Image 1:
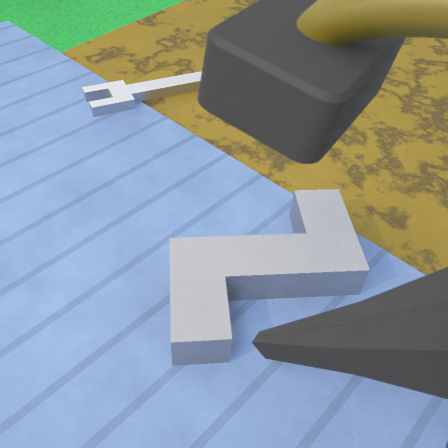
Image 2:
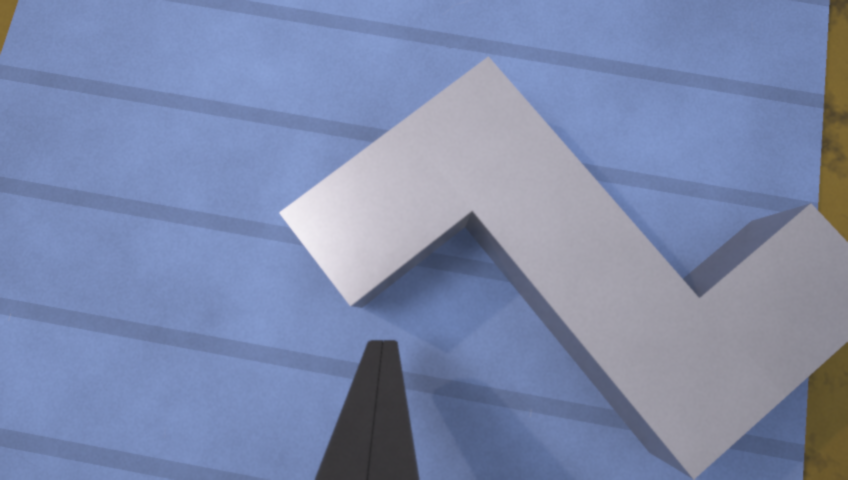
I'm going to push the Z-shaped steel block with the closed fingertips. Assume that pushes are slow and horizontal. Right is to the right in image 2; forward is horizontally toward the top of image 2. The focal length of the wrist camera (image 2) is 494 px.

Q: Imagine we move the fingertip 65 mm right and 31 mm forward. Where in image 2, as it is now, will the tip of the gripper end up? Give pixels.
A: [635, 229]

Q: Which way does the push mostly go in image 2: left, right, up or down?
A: right

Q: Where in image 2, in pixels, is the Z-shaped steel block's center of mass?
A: [570, 259]

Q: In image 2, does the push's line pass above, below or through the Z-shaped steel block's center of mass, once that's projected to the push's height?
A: Through it

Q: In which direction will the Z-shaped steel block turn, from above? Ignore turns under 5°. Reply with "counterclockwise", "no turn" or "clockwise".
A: no turn
